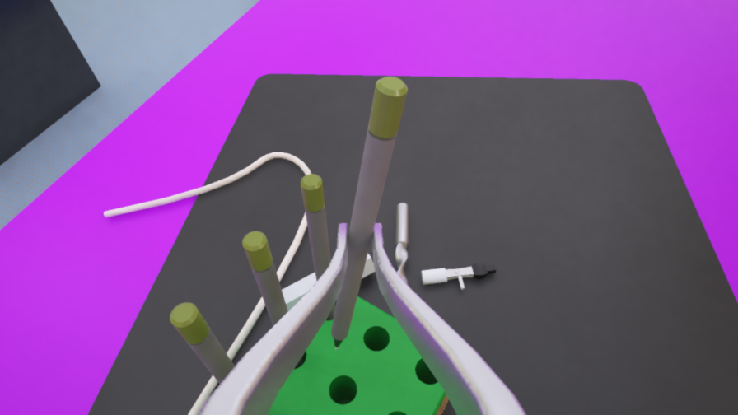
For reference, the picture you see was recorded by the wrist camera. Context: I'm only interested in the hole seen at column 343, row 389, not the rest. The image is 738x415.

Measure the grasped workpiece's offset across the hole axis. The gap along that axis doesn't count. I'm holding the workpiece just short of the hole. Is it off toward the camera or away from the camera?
It's off away from the camera.
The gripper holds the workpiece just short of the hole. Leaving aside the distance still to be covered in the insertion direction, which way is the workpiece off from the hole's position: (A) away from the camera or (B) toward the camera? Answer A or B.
A
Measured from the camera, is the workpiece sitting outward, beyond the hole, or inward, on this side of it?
Outward
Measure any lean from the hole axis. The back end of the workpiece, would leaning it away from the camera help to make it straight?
No
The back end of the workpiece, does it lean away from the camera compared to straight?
Yes
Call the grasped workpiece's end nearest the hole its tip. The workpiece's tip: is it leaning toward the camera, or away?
toward
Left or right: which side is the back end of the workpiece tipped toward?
Right
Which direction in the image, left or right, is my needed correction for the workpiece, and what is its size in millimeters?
Right, 1 mm
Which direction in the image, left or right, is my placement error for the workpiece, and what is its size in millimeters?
Left, 1 mm
